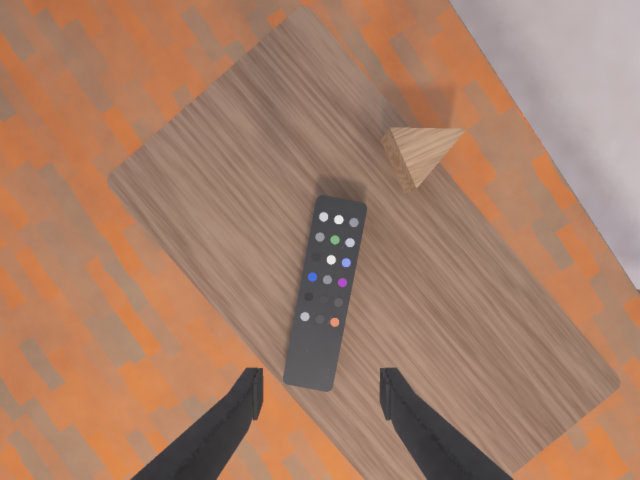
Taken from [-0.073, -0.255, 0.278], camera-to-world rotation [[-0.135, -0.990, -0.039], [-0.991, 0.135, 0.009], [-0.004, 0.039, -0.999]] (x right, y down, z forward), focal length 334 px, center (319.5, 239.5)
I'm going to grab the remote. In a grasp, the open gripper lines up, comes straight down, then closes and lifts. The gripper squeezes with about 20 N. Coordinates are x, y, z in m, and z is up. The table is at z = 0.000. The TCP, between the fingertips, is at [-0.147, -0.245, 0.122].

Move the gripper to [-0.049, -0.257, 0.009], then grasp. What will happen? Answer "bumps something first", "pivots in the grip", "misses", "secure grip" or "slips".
bumps something first

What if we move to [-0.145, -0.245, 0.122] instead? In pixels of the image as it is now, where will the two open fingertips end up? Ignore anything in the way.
[263, 380] and [379, 380]

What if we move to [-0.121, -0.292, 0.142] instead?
[358, 331] and [492, 330]
